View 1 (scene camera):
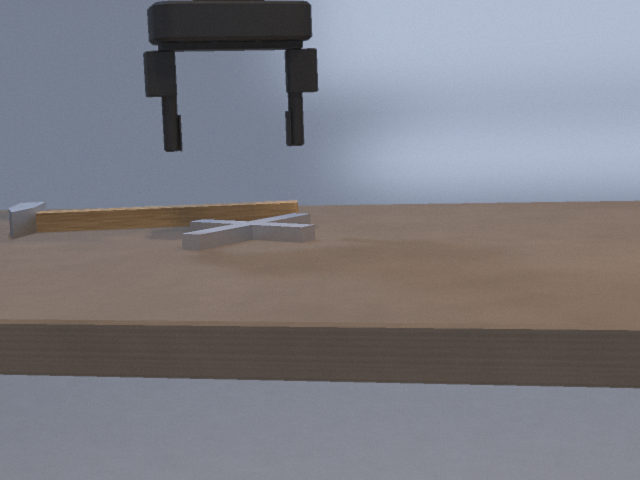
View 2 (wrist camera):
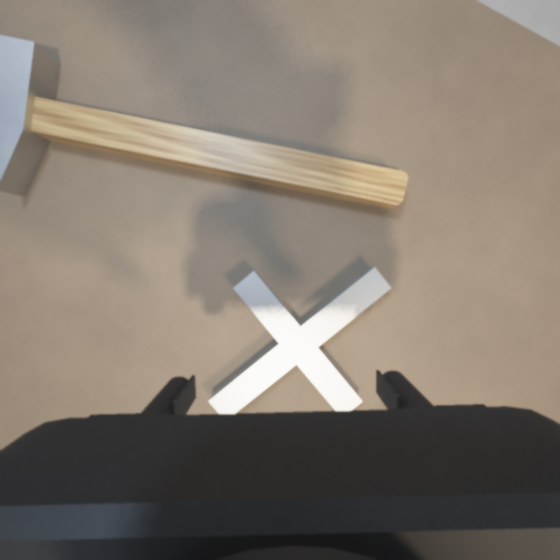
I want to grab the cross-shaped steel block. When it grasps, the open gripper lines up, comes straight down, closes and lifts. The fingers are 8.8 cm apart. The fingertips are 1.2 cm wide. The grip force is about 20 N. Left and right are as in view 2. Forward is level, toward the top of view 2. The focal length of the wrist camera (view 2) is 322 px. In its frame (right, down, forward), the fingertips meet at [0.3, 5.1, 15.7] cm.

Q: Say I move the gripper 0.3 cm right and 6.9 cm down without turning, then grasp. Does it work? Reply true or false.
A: true

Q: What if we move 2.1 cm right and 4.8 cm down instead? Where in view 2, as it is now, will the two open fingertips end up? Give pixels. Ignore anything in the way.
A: [249, 355] and [387, 351]

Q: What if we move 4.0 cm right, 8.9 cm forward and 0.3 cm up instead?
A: [277, 200] and [471, 194]

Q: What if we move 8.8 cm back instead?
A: [199, 552] and [371, 548]

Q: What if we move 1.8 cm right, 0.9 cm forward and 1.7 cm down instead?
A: [236, 356] and [399, 351]

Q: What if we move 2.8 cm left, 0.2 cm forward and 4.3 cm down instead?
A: [169, 354] and [310, 350]

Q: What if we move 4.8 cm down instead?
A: [215, 355] and [353, 351]

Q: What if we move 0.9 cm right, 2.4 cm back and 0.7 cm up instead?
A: [212, 440] and [397, 435]
